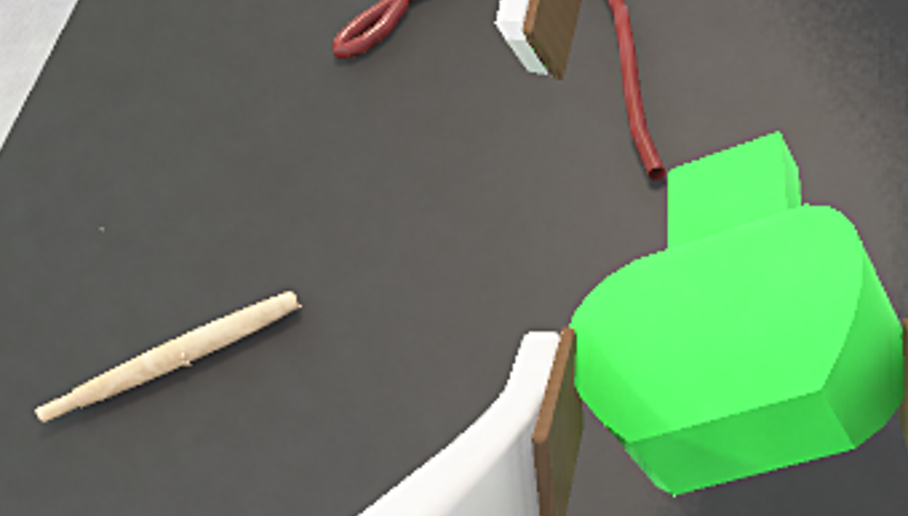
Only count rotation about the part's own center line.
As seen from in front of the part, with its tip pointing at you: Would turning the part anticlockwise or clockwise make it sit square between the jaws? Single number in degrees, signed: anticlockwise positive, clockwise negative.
22
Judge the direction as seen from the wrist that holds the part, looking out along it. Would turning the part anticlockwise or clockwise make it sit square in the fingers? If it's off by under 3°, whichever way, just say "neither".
clockwise
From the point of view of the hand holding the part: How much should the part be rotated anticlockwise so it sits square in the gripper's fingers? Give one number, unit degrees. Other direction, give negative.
-22
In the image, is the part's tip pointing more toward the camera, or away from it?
away
